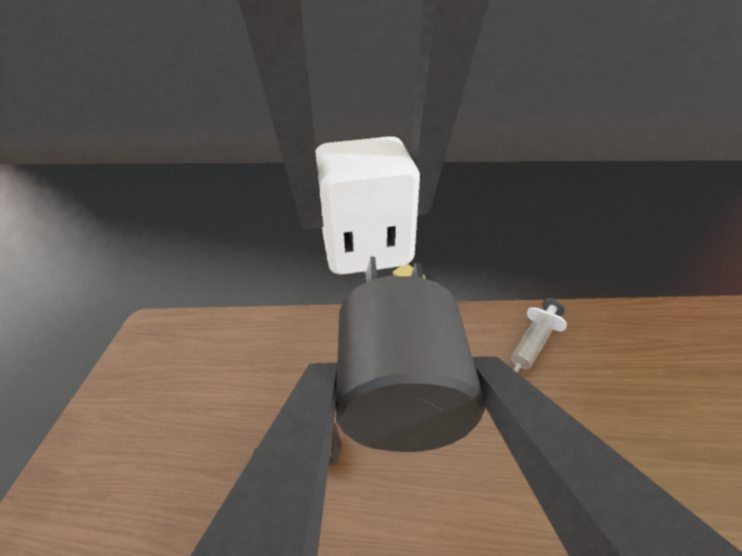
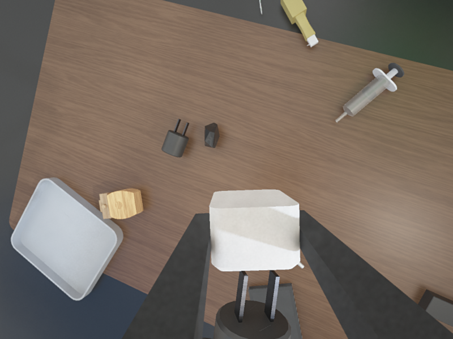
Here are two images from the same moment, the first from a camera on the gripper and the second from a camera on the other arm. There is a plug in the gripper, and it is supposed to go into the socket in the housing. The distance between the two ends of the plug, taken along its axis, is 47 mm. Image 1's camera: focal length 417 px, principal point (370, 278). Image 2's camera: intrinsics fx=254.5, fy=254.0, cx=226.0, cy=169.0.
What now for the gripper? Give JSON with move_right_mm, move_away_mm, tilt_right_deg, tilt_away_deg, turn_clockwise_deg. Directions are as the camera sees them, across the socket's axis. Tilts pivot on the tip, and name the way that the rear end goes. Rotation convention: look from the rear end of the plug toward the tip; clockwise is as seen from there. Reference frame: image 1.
{"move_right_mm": -3.6, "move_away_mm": -3.4, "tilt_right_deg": 8, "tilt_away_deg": 4, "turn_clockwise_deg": -13}
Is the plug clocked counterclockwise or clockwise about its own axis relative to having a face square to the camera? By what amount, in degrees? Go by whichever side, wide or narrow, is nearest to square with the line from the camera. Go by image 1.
clockwise, 18.6 deg
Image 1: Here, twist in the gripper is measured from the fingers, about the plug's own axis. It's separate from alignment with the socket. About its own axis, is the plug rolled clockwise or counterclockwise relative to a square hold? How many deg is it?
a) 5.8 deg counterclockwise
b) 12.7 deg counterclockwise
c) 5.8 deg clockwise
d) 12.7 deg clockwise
d
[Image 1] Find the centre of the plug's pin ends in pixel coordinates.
(392, 267)
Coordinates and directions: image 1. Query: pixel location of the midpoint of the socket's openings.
(370, 239)
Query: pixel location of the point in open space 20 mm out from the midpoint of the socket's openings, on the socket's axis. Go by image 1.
(384, 285)
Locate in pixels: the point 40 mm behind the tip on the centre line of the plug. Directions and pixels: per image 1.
(407, 389)
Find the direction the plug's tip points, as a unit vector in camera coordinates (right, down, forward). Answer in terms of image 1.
[-0.03, -0.65, 0.76]
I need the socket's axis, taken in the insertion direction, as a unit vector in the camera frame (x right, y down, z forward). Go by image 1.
[-0.19, -0.66, 0.73]
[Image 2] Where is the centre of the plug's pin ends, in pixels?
(259, 271)
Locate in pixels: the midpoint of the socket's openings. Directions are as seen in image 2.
(248, 246)
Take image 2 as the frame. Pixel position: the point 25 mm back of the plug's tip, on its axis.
(251, 334)
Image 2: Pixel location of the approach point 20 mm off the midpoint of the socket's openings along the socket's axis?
(249, 297)
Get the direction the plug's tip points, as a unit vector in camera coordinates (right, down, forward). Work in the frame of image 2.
[0.12, -0.99, -0.03]
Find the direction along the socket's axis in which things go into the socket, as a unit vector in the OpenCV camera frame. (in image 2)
[-0.03, -1.00, -0.06]
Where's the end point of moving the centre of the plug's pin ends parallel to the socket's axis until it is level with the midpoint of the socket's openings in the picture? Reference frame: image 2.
(258, 244)
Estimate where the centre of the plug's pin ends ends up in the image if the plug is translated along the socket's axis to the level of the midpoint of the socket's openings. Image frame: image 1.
(384, 243)
